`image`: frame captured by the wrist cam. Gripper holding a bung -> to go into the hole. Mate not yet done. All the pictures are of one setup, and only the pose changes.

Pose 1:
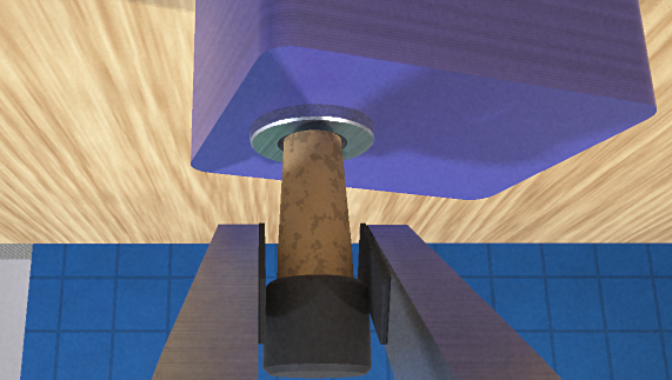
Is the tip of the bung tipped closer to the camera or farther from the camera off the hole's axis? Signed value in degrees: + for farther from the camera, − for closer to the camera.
0.0

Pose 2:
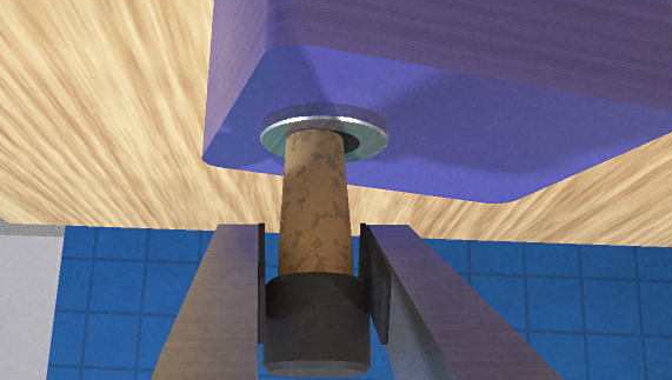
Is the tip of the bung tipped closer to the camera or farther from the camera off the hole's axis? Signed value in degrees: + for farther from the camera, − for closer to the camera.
2.5

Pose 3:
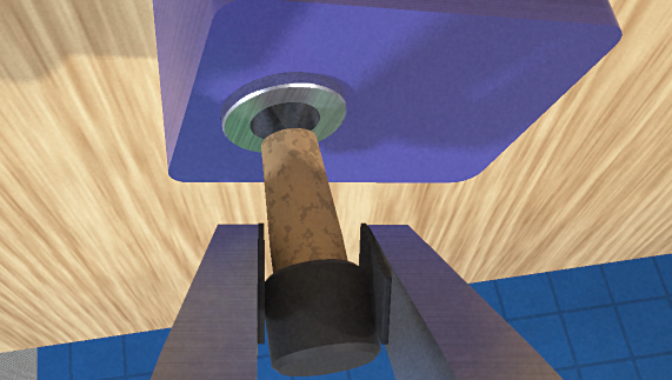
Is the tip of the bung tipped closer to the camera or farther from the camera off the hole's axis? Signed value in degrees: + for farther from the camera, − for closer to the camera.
-0.4

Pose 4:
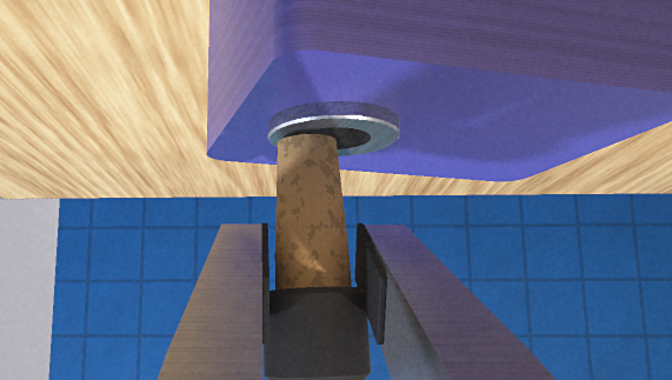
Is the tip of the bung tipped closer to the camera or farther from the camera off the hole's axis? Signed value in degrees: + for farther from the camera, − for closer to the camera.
-2.1

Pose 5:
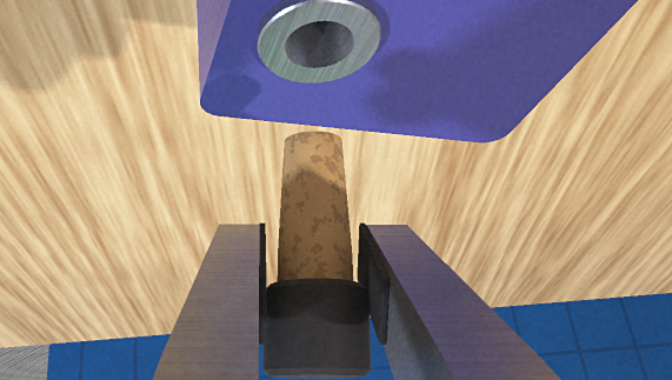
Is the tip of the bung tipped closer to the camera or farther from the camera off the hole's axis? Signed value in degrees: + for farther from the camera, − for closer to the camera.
-12.9

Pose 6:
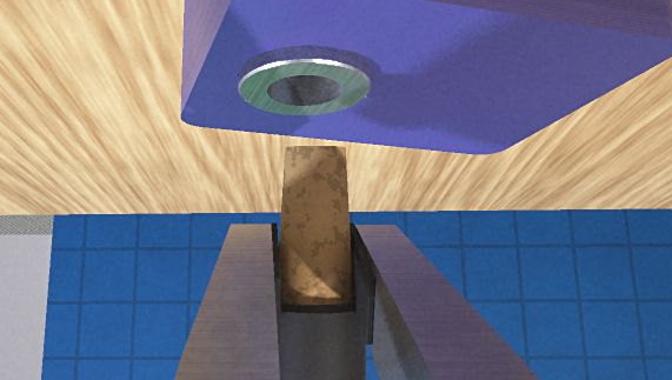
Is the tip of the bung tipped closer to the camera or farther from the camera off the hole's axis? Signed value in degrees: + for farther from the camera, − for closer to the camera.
-16.6

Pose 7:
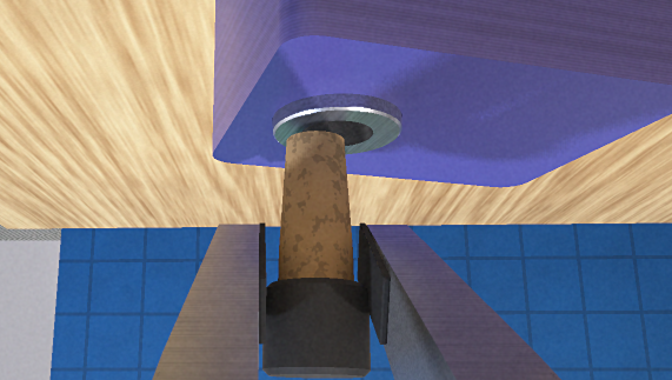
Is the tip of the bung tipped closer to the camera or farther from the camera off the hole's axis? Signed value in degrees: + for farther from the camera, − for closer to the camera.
0.0

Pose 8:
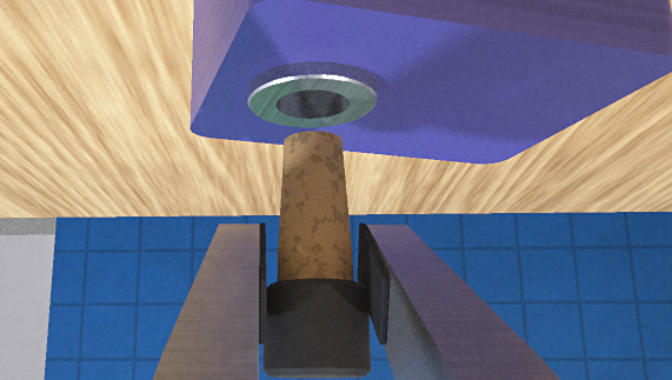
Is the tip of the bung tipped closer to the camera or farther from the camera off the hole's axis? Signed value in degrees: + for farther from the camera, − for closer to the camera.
0.0
